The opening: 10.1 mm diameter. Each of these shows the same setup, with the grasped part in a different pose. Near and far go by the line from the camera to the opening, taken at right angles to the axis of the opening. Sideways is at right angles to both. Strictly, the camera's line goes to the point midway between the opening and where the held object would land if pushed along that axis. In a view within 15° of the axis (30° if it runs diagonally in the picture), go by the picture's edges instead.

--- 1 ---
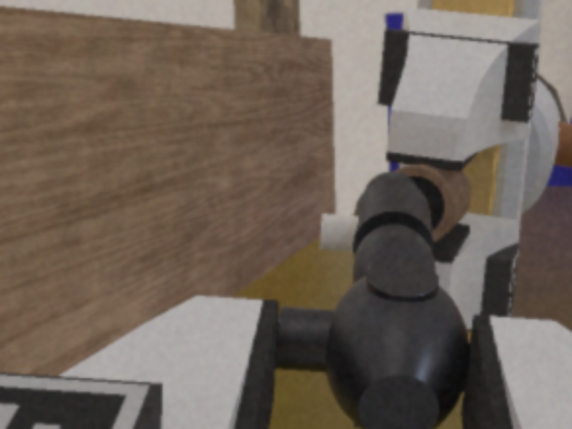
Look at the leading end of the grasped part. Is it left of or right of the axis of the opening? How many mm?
2.2 mm left

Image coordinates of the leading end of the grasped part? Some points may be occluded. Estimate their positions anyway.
(391, 196)

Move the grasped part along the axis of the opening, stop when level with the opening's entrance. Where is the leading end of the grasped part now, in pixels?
(403, 190)

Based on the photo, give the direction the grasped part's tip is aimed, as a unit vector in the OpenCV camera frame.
[0.00, -0.27, 0.96]

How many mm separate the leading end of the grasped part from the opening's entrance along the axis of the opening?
Can't tell exactly from nearly end-on: probably 0 to 14 mm. A side view would help.

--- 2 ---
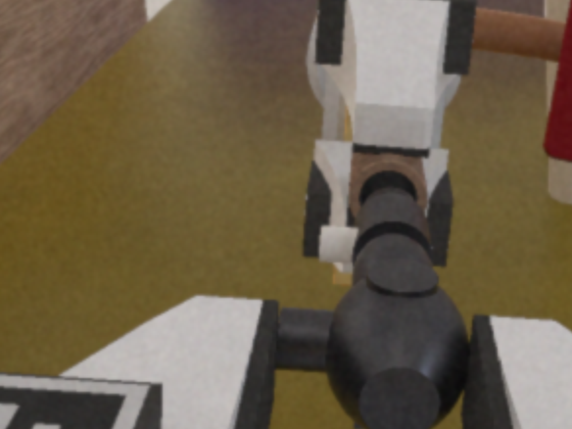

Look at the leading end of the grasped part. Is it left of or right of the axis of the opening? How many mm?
0.2 mm right

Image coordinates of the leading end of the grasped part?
(390, 212)

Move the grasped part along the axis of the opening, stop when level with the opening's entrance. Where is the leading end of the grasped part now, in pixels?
(389, 191)

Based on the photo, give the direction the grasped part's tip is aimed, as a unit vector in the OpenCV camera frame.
[-0.01, -0.20, 0.98]

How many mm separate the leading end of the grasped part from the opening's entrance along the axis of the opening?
10.2 mm

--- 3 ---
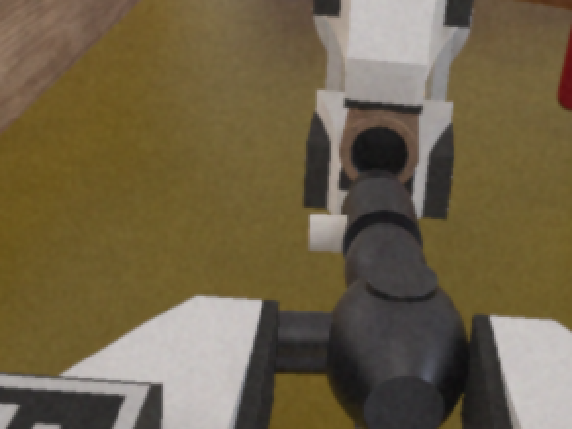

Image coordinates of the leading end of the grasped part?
(375, 194)

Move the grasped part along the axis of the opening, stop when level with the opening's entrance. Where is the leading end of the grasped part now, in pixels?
(378, 170)

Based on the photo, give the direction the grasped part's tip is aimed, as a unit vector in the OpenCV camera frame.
[-0.07, -0.28, 0.96]

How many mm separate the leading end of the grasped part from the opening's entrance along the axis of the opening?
10.1 mm

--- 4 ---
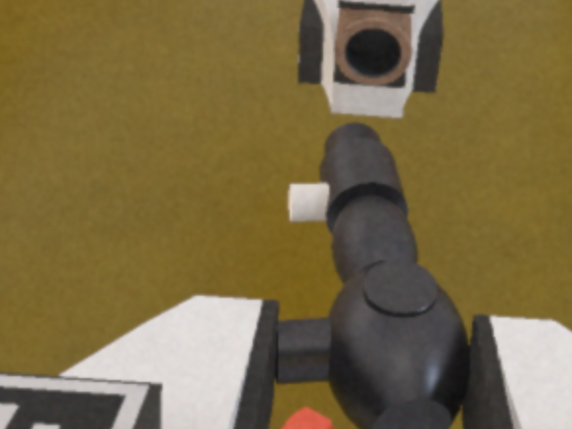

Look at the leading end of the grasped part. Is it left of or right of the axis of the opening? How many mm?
2.6 mm left

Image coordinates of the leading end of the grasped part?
(352, 145)

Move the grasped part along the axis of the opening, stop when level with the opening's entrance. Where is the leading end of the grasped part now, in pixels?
(358, 70)

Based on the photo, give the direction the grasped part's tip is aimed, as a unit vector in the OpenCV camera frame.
[-0.15, -0.48, 0.86]

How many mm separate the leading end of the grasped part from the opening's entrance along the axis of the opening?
24.3 mm

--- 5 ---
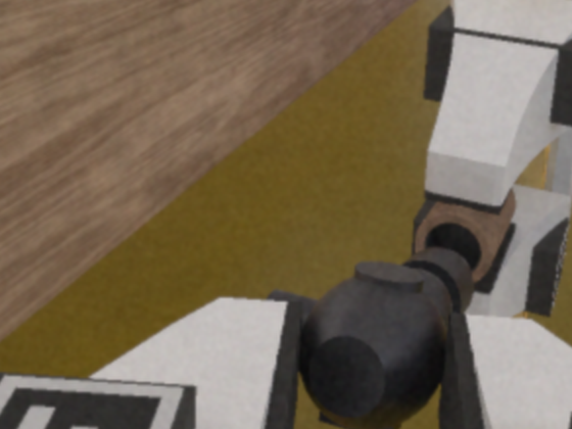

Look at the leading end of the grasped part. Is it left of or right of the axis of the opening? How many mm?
1.2 mm right

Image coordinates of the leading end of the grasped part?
(445, 276)

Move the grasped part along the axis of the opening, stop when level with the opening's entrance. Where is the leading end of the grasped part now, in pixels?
(460, 249)

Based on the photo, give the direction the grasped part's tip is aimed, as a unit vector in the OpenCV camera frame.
[0.27, 0.05, 0.96]

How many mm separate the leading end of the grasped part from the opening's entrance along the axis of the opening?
10.7 mm

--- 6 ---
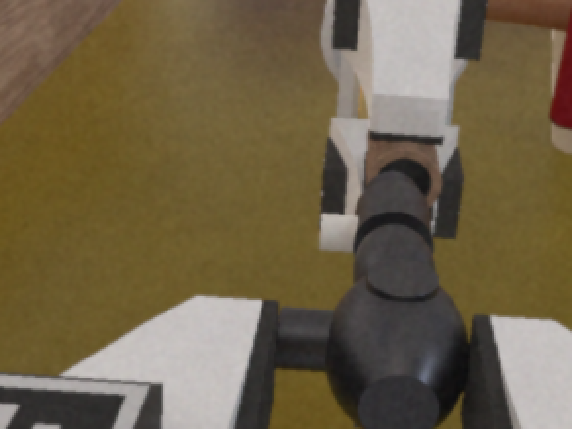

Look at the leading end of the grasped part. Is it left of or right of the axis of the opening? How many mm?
2.3 mm left

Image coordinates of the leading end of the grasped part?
(391, 196)

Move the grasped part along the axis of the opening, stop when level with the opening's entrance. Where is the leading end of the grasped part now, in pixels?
(390, 154)

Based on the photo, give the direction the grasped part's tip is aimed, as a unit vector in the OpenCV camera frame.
[0.00, -0.27, 0.96]

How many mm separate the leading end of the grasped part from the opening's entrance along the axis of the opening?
18.5 mm

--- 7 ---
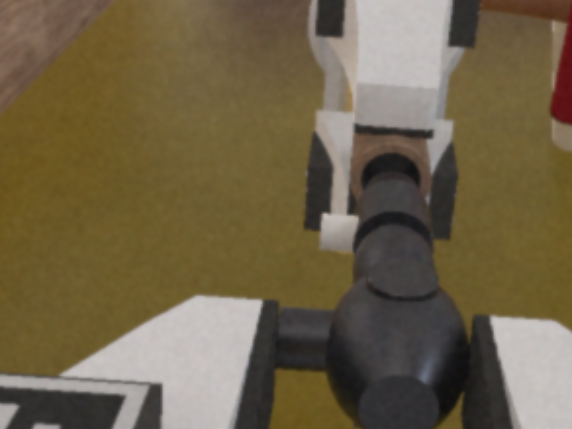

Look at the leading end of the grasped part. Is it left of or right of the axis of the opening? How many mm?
0.0 mm

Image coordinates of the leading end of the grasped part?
(391, 196)

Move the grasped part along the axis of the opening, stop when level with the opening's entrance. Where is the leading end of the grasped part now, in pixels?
(391, 180)

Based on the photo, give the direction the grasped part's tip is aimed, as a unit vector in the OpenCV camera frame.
[0.00, -0.27, 0.96]

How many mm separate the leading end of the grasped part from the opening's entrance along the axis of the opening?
6.3 mm

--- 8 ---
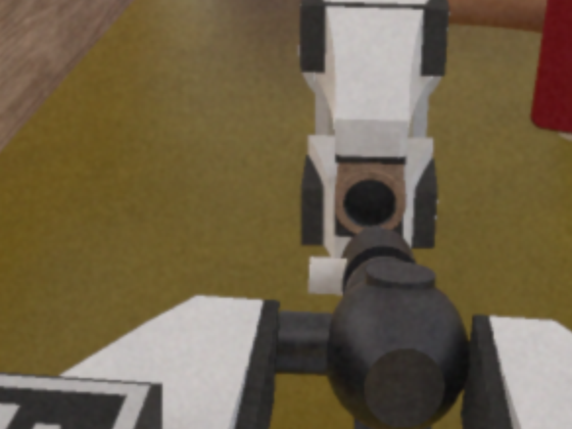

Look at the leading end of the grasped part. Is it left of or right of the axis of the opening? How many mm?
1.1 mm right

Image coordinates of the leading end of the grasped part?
(375, 253)

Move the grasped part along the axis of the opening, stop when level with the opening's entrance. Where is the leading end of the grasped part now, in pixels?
(375, 191)

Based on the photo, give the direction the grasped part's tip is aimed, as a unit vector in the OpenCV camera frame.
[-0.07, -0.04, 1.00]

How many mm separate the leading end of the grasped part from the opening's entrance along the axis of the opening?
24.1 mm
